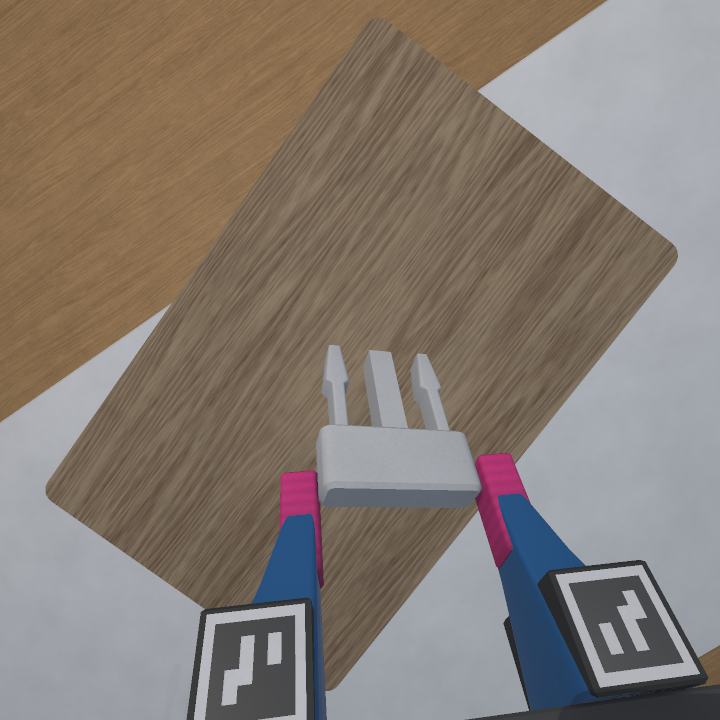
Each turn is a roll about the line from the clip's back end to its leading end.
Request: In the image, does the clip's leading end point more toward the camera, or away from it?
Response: Away
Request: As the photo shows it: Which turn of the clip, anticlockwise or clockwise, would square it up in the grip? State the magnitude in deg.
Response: 13 deg anticlockwise
